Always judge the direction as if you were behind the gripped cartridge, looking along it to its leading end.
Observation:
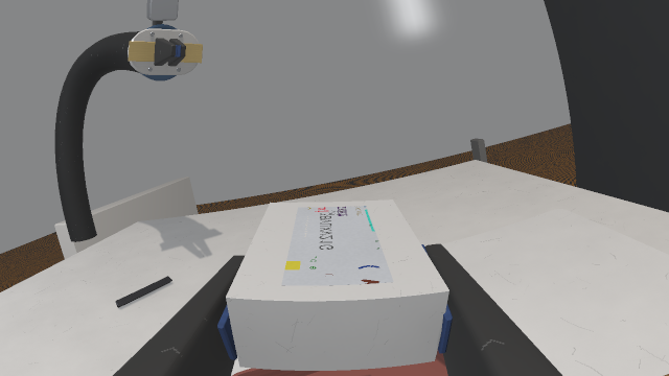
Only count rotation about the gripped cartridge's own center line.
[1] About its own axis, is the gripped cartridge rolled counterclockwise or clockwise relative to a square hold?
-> Clockwise
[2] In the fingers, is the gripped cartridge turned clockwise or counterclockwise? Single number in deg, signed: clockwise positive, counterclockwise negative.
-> 4
